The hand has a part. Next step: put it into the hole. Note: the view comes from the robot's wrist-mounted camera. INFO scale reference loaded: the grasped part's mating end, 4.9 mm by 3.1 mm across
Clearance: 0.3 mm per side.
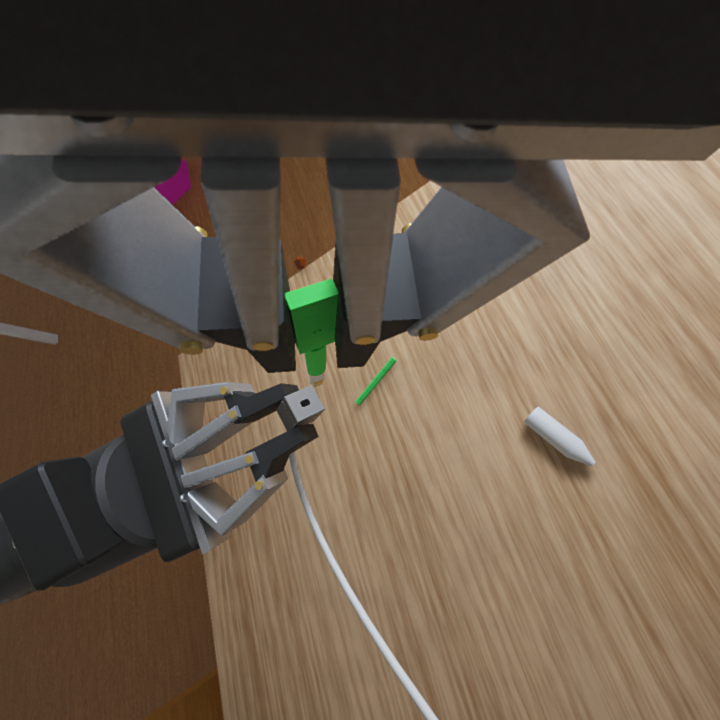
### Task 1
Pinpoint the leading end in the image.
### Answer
(317, 383)
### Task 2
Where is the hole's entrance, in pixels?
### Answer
(305, 402)
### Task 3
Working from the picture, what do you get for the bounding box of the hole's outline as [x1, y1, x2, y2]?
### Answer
[300, 398, 310, 407]
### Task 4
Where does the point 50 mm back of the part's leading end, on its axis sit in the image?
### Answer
(315, 348)
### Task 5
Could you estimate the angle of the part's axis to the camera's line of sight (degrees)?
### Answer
14°
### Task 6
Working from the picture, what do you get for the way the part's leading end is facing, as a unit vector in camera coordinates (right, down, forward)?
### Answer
[-0.10, 0.31, 0.95]
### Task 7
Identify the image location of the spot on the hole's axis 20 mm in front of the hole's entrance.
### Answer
(315, 389)
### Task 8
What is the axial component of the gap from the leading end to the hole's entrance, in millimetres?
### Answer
25.4 mm
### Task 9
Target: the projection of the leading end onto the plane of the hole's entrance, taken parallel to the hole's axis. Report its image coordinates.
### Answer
(304, 401)
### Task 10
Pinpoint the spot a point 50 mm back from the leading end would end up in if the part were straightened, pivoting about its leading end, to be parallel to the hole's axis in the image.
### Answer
(356, 331)
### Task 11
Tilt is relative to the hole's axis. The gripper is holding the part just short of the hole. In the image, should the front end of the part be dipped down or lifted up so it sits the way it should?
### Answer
down
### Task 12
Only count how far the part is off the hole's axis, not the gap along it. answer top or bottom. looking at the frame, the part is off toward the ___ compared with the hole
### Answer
top
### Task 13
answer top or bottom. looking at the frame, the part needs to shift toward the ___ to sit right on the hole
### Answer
bottom
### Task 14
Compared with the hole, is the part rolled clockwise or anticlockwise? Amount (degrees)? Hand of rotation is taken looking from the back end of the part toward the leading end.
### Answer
Hard to tell from this view: somewhere between 19° clockwise and 9° anticlockwise. A closer look or another angle would help.
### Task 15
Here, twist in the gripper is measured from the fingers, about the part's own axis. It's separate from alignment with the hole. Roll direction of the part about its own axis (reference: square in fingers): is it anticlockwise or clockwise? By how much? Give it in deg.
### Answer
Hard to tell from this view: probably between 8° clockwise and 21° anticlockwise. I'd look again from closer, or from another side.
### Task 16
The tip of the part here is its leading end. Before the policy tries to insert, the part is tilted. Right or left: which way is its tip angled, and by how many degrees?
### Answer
Right, 17 degrees
